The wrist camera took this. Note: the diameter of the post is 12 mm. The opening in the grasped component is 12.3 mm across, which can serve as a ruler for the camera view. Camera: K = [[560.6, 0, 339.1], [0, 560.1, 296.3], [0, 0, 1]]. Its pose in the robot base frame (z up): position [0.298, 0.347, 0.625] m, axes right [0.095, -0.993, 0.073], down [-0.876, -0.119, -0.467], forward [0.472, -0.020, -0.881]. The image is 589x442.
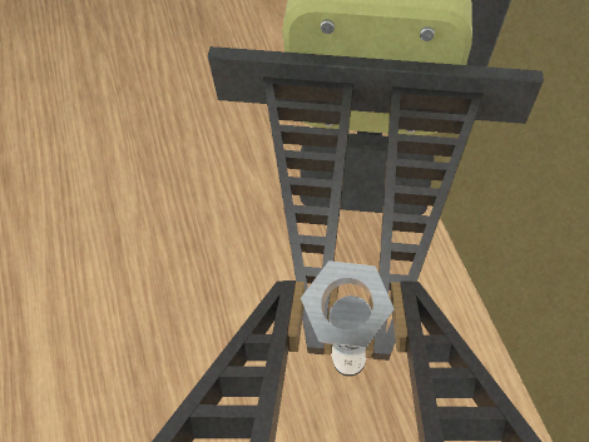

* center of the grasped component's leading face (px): [348, 307]
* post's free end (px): [350, 316]
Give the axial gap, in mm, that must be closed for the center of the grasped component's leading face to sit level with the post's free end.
Can't tell exactly from nearly end-on: roughly 0 to 9 mm. A side view would help.
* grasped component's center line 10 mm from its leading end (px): [347, 303]
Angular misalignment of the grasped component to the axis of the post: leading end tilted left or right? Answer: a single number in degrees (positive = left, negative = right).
-2
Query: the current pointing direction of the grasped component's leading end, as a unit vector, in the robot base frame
[0.37, -0.08, -0.92]
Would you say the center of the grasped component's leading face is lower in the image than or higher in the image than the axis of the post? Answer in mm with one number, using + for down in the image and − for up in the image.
-1.4
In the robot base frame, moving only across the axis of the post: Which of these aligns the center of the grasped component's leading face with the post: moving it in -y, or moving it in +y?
-y
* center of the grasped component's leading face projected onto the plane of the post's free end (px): [348, 311]
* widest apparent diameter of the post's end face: 44 px
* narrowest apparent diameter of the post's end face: 43 px
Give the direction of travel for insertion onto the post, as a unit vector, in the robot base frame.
[0.29, -0.06, -0.96]
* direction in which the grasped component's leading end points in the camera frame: [0.05, 0.11, 0.99]
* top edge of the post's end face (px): [350, 295]
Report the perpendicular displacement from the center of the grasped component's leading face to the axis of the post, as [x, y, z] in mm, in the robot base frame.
[-1.3, -0.7, -0.3]
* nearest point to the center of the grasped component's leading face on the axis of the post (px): [351, 313]
